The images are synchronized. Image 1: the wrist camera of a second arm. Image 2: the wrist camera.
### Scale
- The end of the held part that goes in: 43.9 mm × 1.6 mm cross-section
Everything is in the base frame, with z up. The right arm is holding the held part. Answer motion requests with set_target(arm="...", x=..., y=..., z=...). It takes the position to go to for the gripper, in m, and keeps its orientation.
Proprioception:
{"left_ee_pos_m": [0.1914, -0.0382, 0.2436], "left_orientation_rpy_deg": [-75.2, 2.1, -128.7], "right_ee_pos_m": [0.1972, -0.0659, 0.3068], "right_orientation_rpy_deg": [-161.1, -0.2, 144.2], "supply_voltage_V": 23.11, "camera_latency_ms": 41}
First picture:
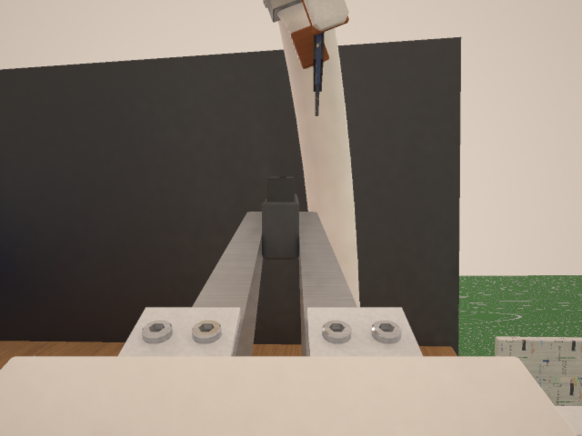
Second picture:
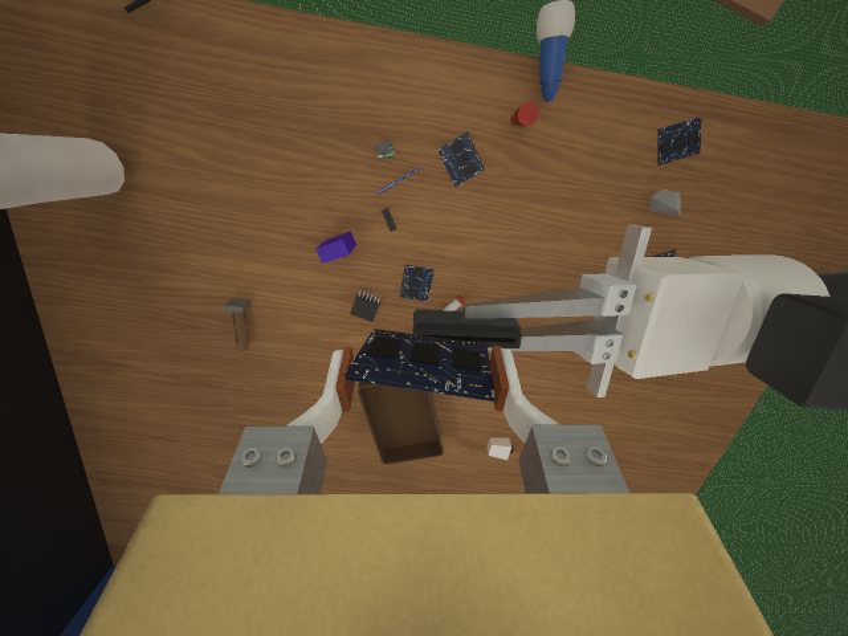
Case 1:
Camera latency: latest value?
41 ms
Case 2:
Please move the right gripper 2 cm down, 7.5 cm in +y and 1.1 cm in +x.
set_target(arm="right", x=0.2082, y=0.0091, z=0.2868)
